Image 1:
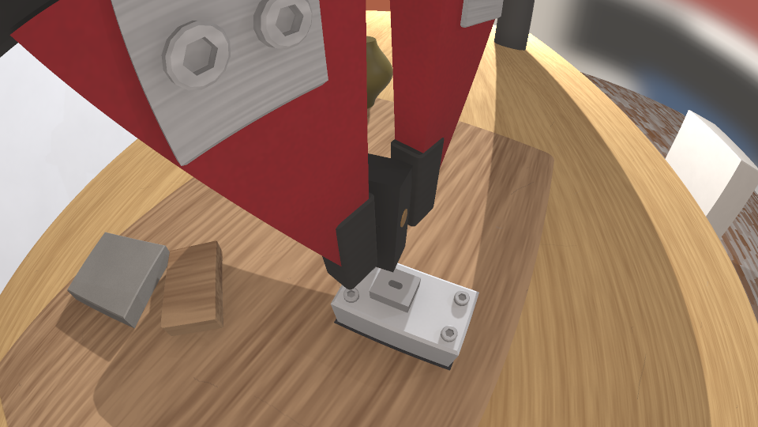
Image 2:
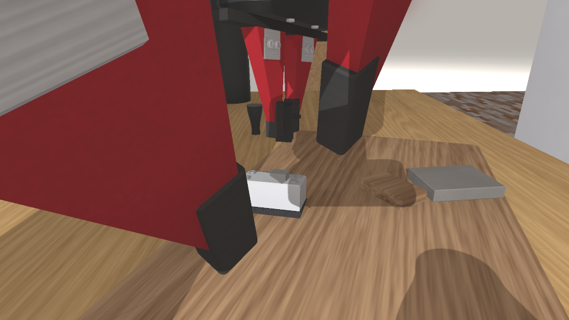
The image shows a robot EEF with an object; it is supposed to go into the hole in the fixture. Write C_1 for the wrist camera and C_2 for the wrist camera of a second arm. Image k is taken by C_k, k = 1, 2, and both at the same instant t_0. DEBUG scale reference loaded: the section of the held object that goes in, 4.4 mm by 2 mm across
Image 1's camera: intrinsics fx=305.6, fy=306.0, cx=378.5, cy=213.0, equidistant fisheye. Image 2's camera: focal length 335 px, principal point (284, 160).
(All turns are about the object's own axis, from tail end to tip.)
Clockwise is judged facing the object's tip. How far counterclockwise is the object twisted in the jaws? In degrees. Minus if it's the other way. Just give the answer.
-19
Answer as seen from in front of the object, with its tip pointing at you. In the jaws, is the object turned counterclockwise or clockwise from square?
clockwise
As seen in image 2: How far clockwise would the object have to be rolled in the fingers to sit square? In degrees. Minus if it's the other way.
+19
